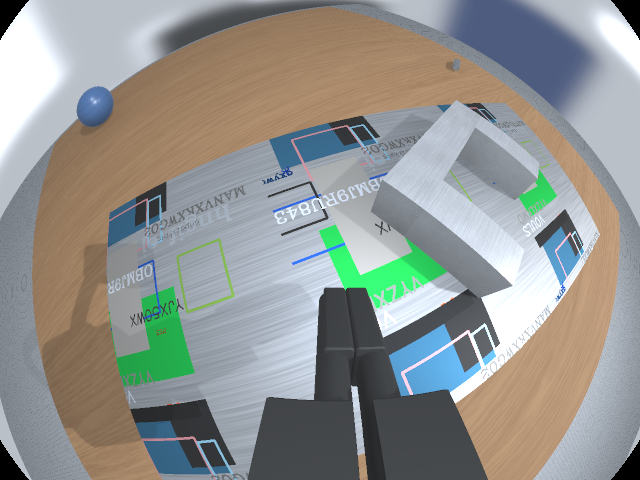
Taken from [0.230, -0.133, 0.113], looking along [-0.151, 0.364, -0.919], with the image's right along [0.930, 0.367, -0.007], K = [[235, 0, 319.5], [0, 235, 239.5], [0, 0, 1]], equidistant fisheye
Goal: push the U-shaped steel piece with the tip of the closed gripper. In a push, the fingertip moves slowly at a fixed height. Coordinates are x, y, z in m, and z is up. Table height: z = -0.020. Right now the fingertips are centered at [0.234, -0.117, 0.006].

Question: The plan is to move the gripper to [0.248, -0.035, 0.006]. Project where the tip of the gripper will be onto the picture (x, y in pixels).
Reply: [408, 180]

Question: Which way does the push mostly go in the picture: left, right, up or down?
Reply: up

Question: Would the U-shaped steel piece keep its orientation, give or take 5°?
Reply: No

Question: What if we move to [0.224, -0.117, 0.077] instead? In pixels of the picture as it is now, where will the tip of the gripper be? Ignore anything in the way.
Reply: [323, 230]

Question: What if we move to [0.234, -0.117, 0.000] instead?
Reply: [343, 306]

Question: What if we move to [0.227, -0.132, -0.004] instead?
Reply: [317, 330]

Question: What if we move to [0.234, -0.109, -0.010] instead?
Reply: [346, 295]

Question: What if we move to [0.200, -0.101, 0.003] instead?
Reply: [289, 251]

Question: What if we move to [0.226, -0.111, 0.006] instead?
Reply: [331, 288]
